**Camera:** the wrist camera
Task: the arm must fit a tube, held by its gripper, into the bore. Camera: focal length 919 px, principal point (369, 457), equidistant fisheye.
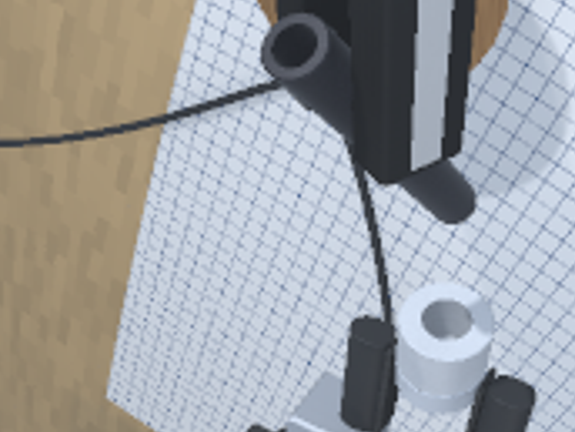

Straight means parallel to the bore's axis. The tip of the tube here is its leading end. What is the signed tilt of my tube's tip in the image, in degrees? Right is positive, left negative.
16°
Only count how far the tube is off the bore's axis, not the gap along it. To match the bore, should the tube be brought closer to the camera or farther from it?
Closer
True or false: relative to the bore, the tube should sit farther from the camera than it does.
False
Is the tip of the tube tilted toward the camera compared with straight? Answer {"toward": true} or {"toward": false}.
{"toward": false}
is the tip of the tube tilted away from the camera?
yes
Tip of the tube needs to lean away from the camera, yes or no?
No
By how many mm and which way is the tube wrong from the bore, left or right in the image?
1 mm left
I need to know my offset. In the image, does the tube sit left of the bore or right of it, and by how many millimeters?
Left of it, 1 mm
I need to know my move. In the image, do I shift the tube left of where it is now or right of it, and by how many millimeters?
Right of it, 1 mm
